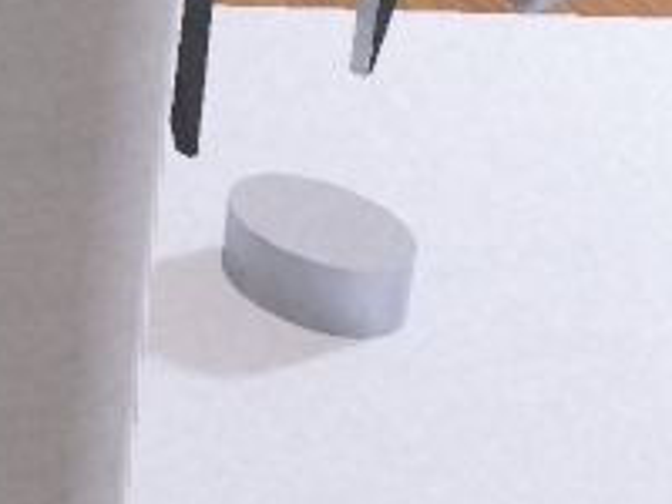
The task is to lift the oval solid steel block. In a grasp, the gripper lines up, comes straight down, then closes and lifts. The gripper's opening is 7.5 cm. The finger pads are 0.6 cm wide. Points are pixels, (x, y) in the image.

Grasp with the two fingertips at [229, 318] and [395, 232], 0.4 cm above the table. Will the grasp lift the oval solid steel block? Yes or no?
Yes
